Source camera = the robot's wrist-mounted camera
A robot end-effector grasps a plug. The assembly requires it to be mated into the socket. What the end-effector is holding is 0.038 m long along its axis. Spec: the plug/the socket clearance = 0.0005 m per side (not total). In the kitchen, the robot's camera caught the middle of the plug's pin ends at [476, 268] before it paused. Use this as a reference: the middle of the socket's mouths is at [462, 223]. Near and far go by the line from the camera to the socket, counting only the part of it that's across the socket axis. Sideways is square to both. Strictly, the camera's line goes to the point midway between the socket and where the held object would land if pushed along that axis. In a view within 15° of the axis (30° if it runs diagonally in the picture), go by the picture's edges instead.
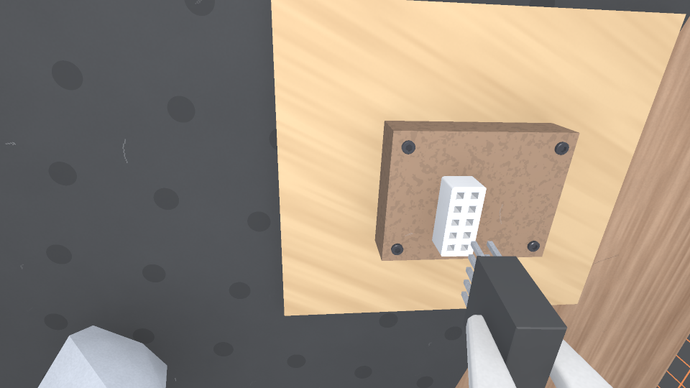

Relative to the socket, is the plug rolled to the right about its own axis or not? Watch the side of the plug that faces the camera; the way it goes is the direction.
no
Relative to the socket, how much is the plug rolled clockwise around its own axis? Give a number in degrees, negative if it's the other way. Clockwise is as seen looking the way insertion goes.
-2
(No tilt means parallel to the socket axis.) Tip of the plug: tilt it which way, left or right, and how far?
6° to the left
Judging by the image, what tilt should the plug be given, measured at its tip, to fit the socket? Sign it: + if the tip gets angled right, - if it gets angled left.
-6°
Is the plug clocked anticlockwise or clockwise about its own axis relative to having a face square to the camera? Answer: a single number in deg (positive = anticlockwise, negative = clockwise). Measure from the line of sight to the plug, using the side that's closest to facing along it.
-30
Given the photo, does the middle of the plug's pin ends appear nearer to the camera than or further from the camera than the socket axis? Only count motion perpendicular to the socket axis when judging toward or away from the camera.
further
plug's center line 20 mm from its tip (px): [499, 313]
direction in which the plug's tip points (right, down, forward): [0.01, -0.43, 0.90]
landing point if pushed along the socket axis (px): [462, 249]
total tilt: 6°
